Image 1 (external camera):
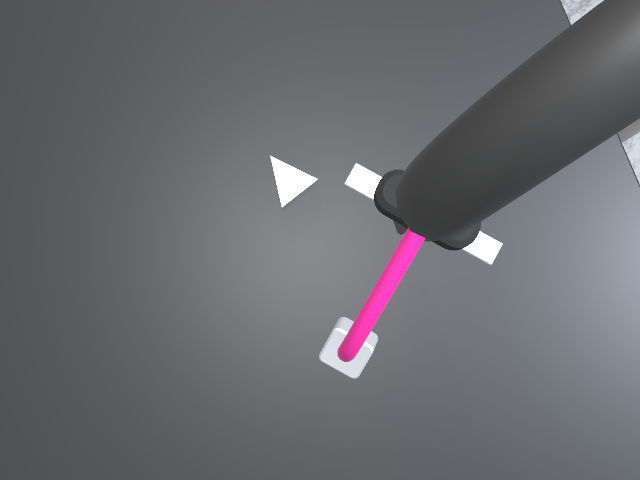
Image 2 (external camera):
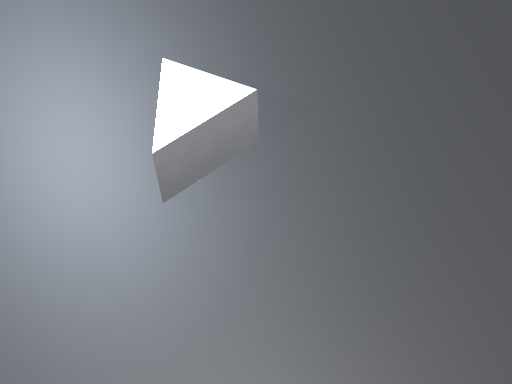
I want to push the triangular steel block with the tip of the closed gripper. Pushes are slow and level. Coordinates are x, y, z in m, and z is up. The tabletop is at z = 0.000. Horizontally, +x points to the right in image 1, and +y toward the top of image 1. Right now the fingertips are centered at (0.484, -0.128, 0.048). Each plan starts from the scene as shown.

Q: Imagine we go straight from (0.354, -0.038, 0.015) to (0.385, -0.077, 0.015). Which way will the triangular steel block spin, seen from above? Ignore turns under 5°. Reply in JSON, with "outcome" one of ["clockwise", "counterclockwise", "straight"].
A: {"outcome": "straight"}

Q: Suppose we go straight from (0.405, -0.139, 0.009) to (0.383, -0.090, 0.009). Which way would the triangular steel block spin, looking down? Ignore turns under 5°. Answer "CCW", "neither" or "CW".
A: neither
